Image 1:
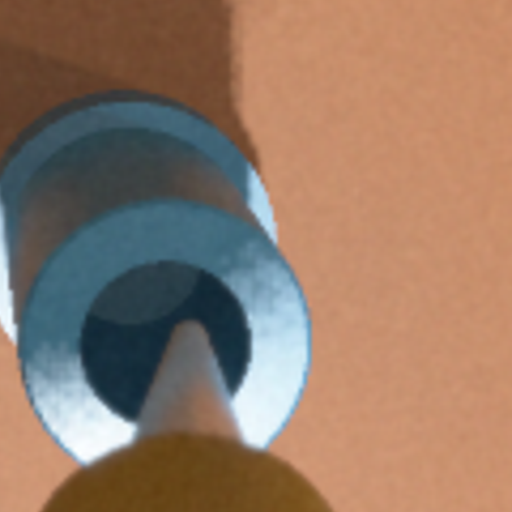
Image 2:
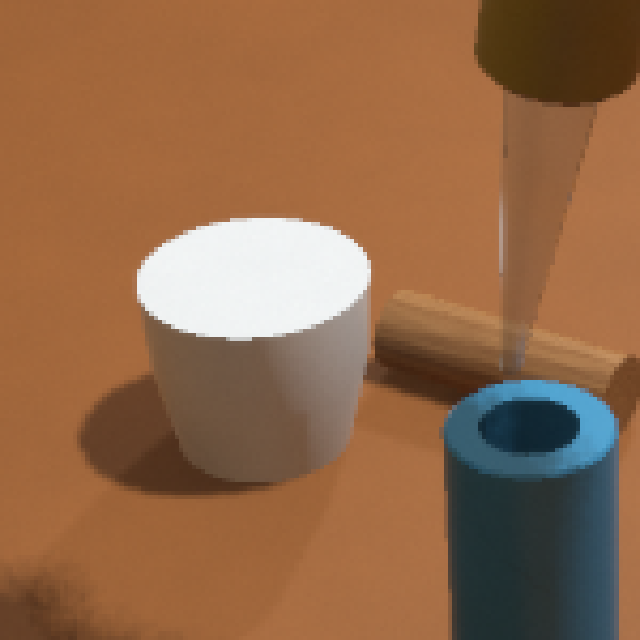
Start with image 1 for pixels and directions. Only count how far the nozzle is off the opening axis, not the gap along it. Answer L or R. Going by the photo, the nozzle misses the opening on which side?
R

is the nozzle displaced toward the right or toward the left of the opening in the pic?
toward the right

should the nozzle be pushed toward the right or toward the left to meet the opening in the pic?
toward the left

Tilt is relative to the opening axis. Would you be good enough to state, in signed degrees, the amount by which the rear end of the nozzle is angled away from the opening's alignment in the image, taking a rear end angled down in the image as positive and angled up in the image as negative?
+8°

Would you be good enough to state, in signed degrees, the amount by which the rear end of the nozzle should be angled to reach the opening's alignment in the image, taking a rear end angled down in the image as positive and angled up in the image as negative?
-8°

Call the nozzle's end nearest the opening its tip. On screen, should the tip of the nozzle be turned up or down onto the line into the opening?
down

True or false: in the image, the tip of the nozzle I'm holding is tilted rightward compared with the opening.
True

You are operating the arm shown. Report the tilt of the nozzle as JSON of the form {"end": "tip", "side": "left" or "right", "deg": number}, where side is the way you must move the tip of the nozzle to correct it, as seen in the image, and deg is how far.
{"end": "tip", "side": "left", "deg": 5}

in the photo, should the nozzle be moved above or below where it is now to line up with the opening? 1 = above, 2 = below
2
